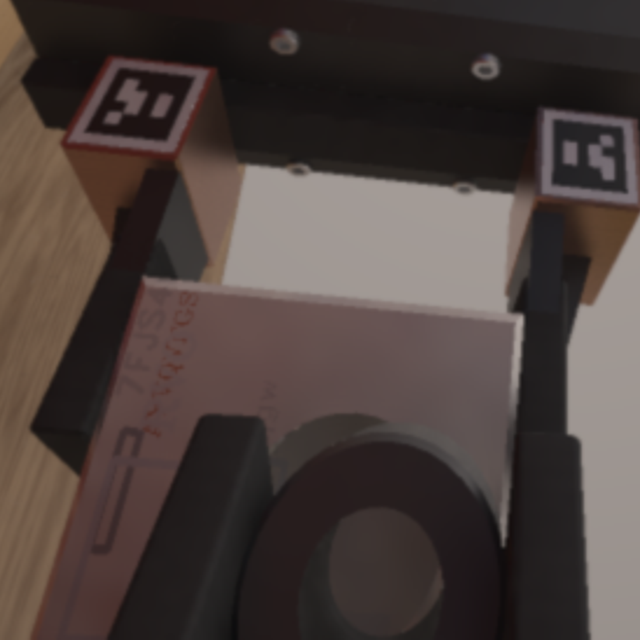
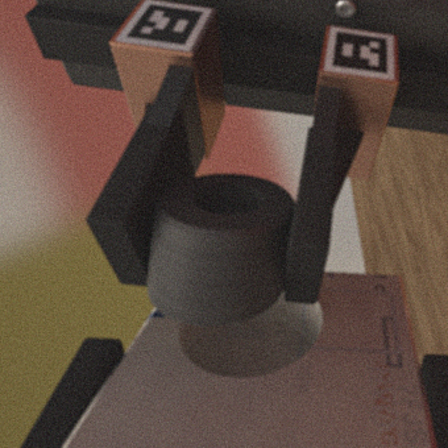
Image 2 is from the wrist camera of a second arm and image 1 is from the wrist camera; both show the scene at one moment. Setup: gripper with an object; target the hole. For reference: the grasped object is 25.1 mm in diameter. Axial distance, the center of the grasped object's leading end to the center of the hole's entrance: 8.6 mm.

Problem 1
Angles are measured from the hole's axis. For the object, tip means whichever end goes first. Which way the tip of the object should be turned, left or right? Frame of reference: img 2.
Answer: It should be turned to the right.

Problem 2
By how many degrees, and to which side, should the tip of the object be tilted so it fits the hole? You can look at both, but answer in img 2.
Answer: 4° to the right
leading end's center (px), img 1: (389, 557)
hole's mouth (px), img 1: (335, 546)
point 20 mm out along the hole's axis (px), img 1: (315, 589)
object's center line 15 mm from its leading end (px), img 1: (372, 593)
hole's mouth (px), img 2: (253, 318)
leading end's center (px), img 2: (220, 277)
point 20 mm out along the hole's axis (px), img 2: (258, 220)
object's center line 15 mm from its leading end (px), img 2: (228, 202)
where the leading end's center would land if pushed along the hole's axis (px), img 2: (218, 320)
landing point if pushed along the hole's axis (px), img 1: (391, 541)

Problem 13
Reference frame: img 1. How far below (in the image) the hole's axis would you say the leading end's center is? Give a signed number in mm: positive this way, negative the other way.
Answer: -0.3

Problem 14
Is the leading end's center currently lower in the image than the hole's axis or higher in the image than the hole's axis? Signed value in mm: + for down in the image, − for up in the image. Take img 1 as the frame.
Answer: -0.3
